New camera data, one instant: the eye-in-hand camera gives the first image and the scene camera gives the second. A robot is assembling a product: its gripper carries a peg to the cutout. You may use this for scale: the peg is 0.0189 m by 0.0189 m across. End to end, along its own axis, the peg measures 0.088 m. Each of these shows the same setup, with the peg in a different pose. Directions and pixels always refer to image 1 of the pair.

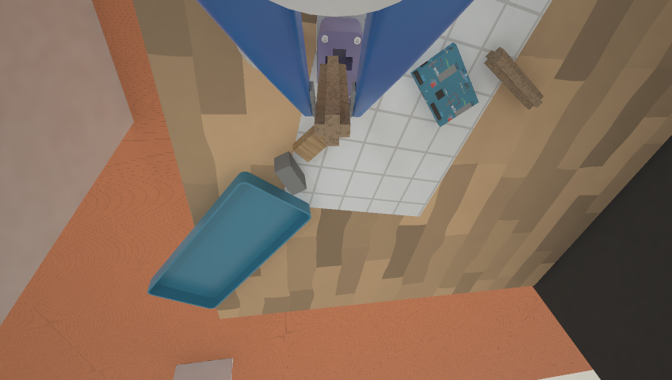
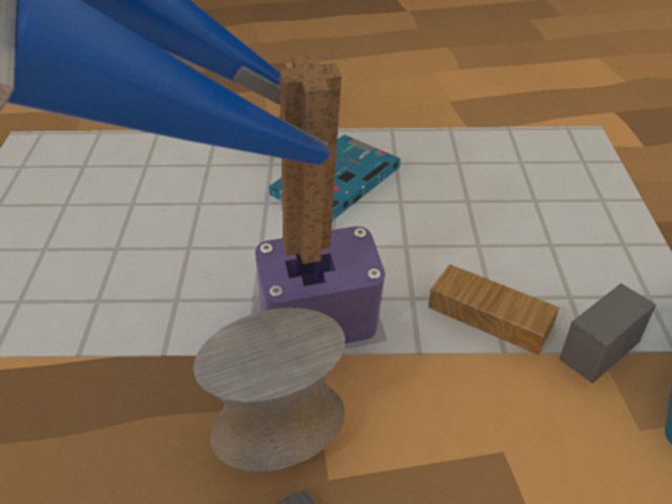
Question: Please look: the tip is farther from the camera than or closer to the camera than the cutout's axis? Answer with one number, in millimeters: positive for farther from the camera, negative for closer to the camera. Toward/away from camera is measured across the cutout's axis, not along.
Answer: -2.8

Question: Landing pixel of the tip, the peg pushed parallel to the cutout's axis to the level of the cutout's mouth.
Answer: (333, 59)

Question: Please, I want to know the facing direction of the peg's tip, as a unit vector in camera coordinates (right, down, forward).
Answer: [0.00, -0.66, 0.75]

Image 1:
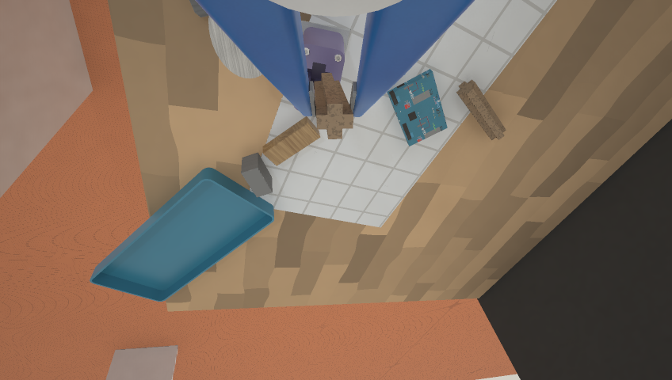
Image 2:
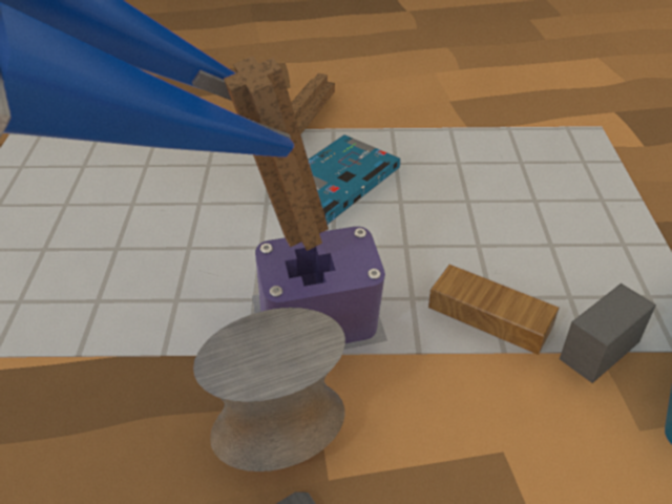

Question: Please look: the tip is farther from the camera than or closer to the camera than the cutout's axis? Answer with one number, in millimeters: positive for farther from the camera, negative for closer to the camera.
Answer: 0.6

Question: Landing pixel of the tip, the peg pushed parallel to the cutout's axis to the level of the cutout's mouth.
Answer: (327, 78)

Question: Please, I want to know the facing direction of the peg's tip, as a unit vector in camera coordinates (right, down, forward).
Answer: [-0.08, -0.50, 0.86]

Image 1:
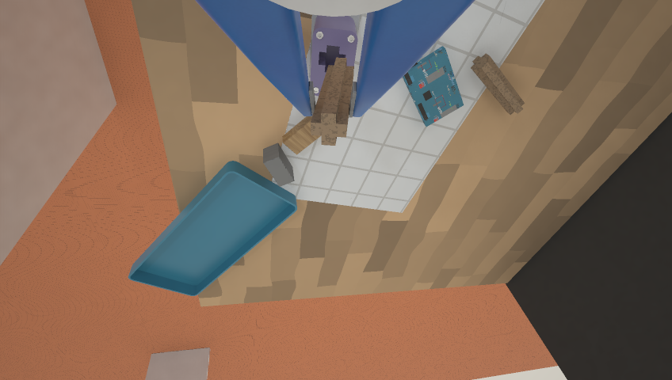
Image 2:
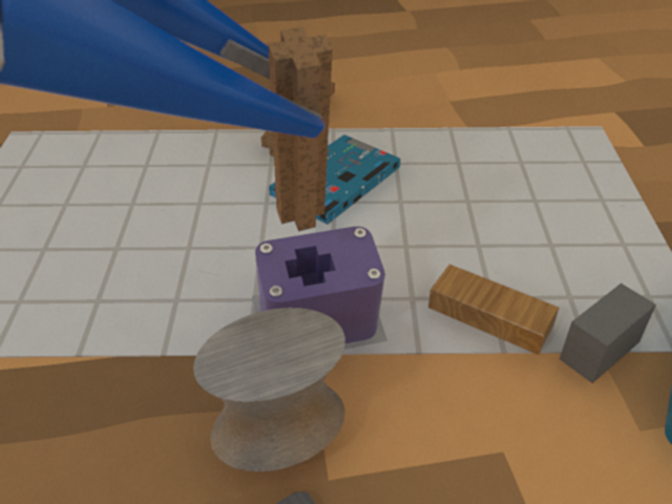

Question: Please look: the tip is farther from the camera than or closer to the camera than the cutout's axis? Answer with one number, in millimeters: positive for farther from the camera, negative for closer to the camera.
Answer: -2.0

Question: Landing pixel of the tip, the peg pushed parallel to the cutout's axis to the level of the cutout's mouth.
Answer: (340, 57)

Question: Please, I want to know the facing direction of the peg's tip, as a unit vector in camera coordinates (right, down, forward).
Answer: [0.09, -0.65, 0.76]

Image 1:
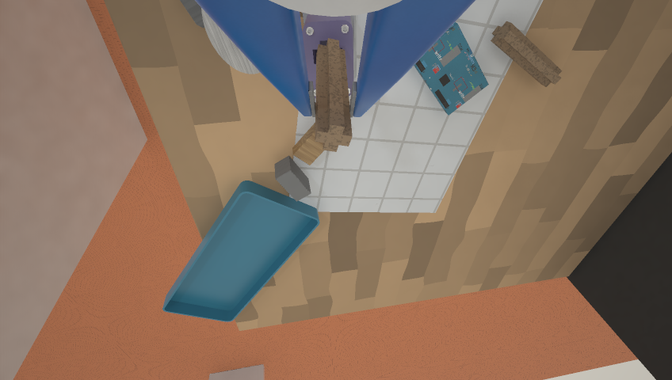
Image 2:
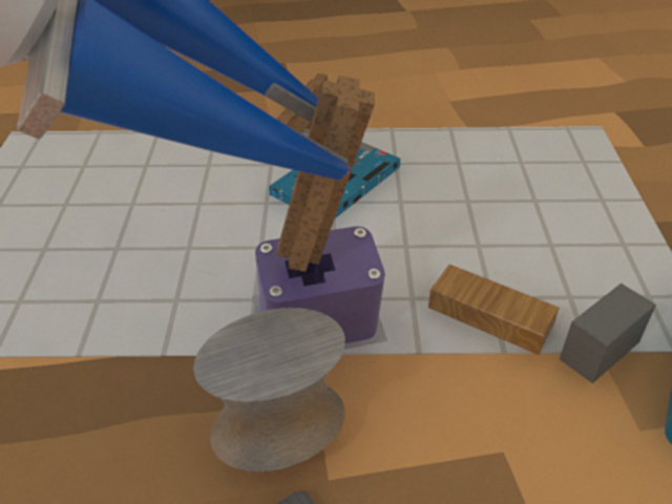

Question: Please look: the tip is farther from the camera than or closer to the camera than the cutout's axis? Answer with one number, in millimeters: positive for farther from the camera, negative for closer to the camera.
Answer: -5.0

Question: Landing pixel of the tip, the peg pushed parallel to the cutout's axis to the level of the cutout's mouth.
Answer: (330, 49)

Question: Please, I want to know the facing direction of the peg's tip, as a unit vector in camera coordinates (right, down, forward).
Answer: [-0.03, -0.80, 0.60]

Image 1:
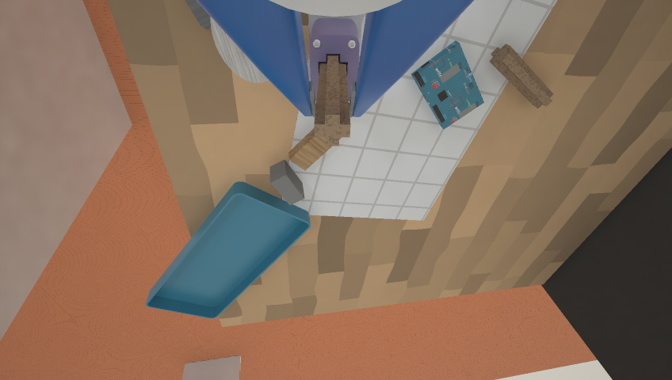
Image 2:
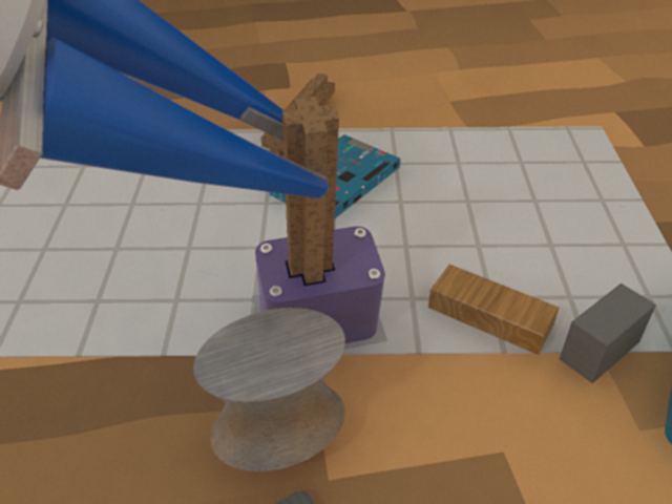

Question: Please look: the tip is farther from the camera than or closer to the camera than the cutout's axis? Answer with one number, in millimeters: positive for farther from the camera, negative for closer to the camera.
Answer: 0.0

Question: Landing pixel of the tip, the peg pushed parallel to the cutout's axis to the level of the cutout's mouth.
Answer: (332, 68)

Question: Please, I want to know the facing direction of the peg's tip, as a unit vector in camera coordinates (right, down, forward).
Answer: [0.00, -0.66, 0.75]
